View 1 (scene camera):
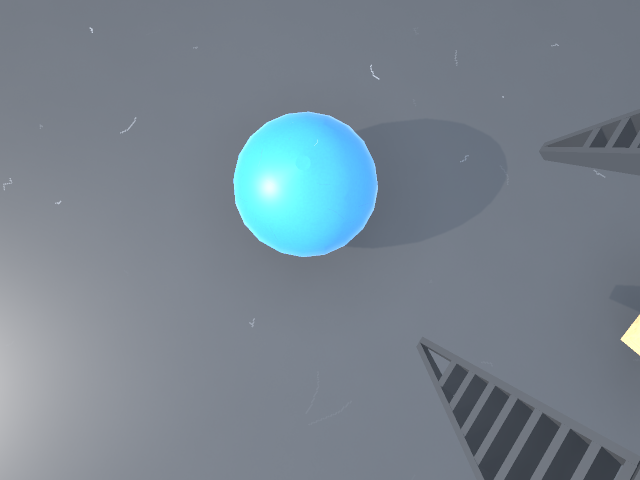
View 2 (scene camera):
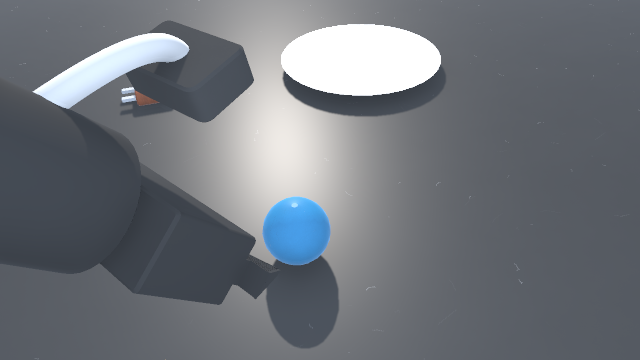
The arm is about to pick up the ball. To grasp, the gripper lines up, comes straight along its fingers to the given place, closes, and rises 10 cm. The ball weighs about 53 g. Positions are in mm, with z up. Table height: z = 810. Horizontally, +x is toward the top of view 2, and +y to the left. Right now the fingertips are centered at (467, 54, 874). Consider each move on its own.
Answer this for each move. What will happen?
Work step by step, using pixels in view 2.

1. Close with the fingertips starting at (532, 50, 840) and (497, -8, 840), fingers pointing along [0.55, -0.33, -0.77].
Open fingertips: (259, 218) and (329, 247)
Their height above the table: 30 mm
Way in: clear.
The fingers overlap it by 23 mm from their tips.
Width at the pads: 53 mm
Once gripped, the pads press on it about 15° from head-on.
Weight: about 53 g
Center of mass: (296, 230)
The pads can hold that.
Answer: It's held firmly, and lifts cleanly.

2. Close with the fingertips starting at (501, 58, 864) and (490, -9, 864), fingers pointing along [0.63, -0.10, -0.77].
Open fingertips: (242, 223) and (331, 231)
Their height above the table: 54 mm
Way in: clear.
Between the pads: nothing. They close 8 mm short of it.
Answer: The fingers miss it, and close on air.
